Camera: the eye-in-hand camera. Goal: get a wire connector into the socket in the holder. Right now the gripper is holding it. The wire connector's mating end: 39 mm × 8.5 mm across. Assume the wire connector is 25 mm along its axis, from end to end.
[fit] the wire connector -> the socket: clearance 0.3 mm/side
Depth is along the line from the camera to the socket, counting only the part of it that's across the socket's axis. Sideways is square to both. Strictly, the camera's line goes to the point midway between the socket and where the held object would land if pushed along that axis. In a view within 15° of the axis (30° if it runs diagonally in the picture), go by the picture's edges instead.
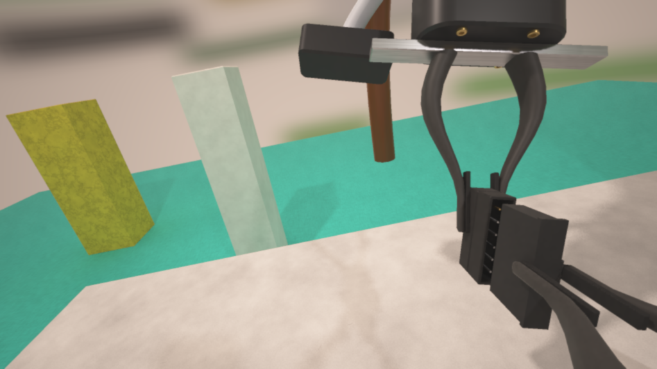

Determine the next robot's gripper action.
It's lined up and straight, so slide it straight in.
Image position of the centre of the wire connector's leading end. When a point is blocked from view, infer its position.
(505, 248)
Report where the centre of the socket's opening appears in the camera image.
(496, 242)
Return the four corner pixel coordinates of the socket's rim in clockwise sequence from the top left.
(492, 199), (513, 200), (500, 283), (480, 282)
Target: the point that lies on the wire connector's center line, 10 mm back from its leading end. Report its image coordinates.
(519, 258)
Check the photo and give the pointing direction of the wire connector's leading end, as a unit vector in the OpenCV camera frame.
[0.04, -0.17, 0.98]
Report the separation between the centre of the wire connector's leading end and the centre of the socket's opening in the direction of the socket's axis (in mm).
7 mm
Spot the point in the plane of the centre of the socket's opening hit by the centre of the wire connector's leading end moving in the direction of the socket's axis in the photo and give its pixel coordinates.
(496, 242)
